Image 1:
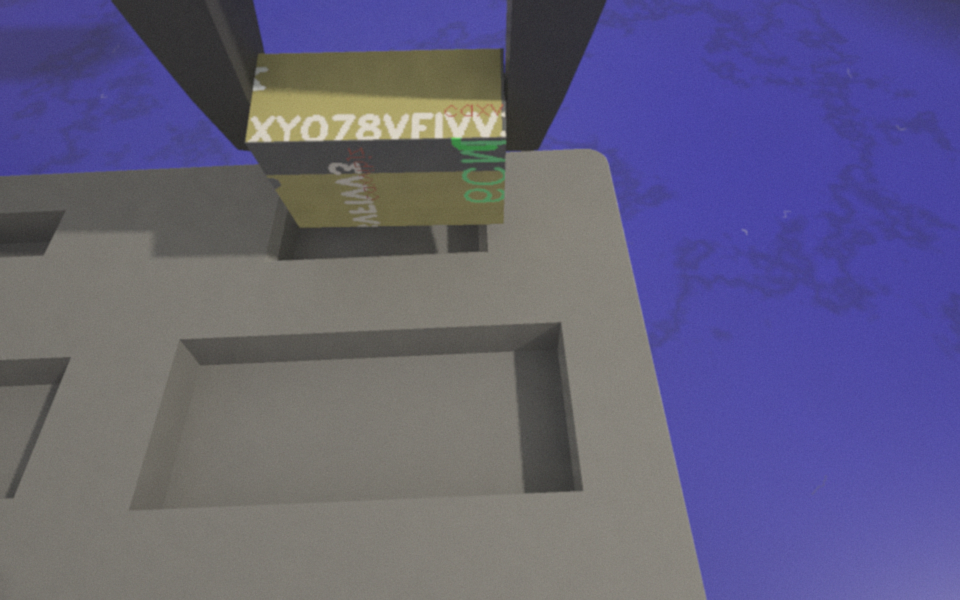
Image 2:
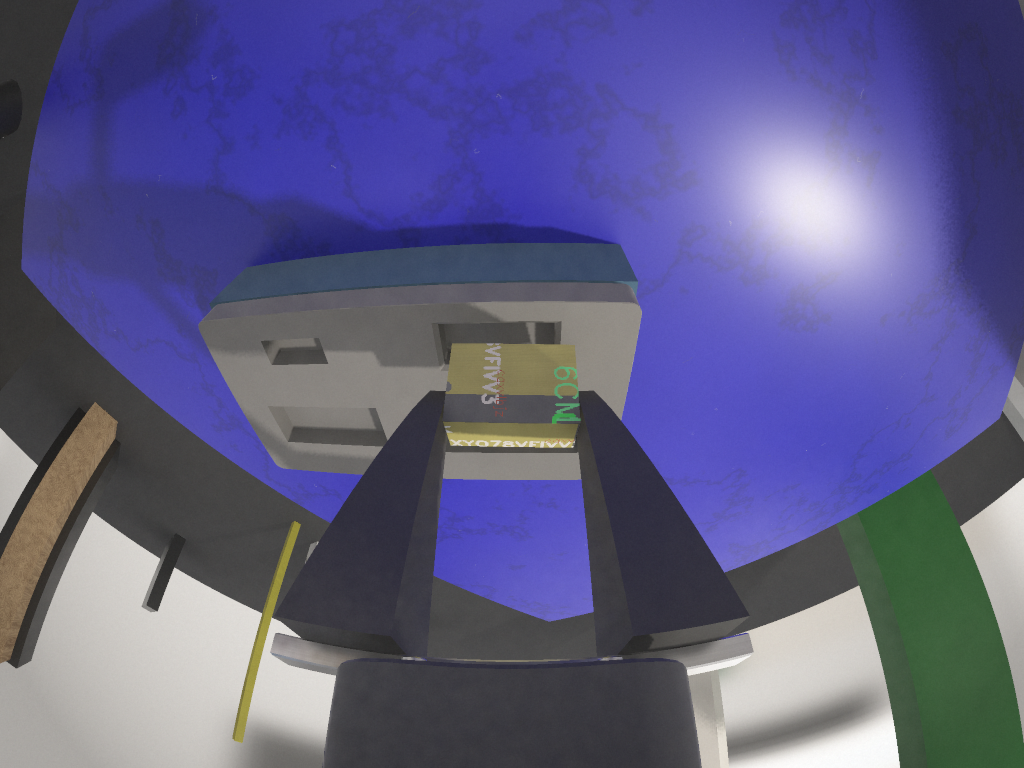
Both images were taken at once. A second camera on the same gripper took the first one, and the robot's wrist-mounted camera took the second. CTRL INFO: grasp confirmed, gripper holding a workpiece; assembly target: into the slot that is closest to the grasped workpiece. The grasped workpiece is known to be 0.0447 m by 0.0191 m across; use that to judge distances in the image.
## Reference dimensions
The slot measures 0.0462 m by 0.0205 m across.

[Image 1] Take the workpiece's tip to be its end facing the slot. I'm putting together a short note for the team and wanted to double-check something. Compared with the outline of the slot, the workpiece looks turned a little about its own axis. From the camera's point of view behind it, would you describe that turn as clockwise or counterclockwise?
Clockwise
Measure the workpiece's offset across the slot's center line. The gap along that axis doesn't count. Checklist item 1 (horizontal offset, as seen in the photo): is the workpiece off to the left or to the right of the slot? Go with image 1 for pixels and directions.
Right
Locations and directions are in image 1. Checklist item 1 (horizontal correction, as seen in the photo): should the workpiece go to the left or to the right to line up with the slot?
Left
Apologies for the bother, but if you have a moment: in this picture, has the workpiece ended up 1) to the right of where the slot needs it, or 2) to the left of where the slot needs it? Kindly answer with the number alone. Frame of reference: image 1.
1
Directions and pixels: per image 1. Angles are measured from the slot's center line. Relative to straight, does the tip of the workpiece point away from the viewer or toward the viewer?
away
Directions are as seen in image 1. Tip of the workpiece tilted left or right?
Right
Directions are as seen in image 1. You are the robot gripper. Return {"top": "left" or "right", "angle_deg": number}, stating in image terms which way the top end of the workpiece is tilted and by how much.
{"top": "left", "angle_deg": 3}
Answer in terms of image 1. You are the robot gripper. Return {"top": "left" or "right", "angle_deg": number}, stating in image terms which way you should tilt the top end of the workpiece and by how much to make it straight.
{"top": "right", "angle_deg": 3}
